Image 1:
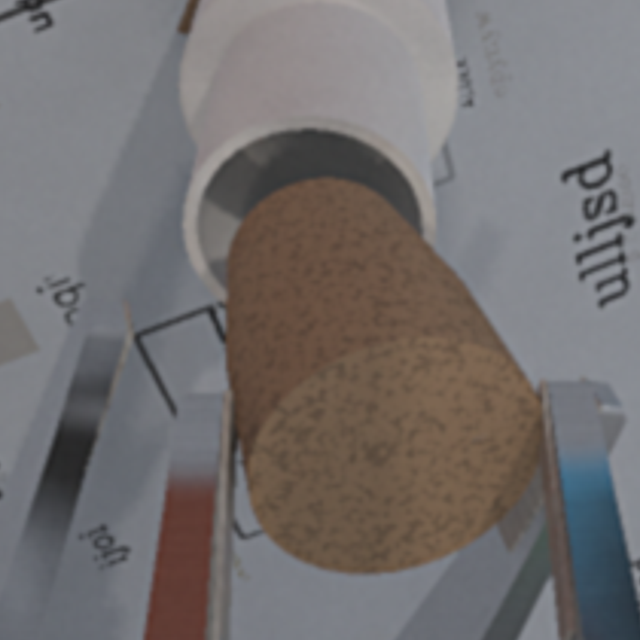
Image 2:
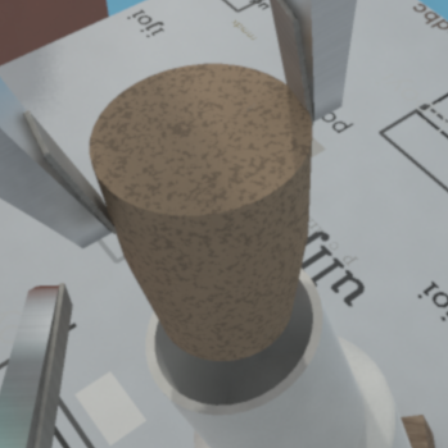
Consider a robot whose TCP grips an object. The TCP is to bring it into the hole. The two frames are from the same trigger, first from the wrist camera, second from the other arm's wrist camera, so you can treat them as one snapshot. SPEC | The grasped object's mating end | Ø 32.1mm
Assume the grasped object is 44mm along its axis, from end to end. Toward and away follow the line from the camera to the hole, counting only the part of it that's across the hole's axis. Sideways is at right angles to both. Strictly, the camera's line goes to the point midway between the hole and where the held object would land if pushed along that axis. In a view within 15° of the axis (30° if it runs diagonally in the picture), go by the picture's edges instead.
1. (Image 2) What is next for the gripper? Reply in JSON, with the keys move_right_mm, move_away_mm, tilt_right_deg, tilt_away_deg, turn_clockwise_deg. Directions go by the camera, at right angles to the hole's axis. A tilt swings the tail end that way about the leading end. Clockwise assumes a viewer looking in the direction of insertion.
{"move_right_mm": -1.3, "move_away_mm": 0.1, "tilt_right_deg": -13, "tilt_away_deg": 1, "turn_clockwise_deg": 0}
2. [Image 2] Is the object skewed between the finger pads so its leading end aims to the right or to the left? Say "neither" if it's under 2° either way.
Left
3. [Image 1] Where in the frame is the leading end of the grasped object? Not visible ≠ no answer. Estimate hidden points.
(317, 259)
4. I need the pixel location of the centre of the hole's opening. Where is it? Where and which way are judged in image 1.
(309, 230)
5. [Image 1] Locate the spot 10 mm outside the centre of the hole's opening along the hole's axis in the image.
(307, 267)
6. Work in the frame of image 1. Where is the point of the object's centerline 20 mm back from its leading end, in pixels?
(350, 341)
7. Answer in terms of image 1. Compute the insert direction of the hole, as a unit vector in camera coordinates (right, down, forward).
[-0.02, -0.51, 0.86]
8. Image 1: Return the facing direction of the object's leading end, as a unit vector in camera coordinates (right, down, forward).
[-0.25, -0.49, 0.83]
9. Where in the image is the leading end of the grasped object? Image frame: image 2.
(226, 303)
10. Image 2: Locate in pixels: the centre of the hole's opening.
(232, 326)
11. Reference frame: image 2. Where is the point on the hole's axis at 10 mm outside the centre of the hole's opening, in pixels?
(216, 301)
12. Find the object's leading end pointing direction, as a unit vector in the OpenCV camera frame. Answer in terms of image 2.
[0.05, 0.70, 0.71]
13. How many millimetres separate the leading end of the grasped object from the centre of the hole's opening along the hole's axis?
7.9 mm
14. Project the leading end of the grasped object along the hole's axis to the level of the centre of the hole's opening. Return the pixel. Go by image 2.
(238, 323)
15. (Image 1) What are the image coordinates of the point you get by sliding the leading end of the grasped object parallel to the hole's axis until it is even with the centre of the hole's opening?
(318, 230)
